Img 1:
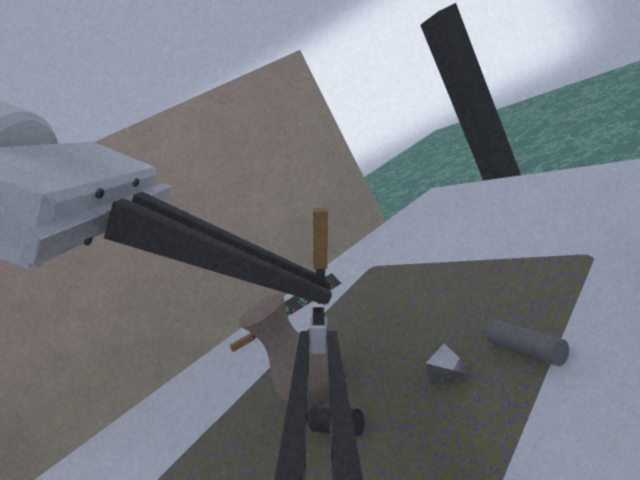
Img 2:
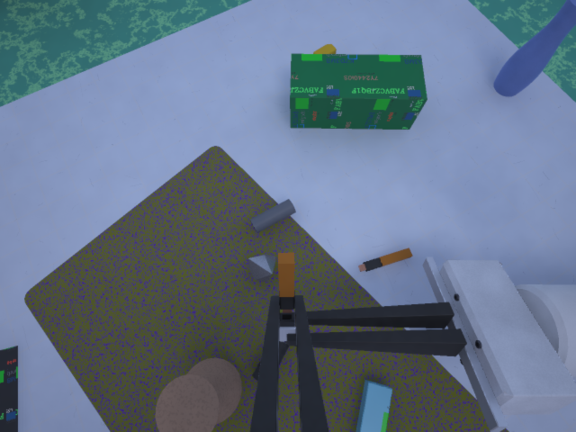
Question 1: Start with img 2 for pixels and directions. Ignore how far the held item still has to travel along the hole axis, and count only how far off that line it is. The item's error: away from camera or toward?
Away from the camera.
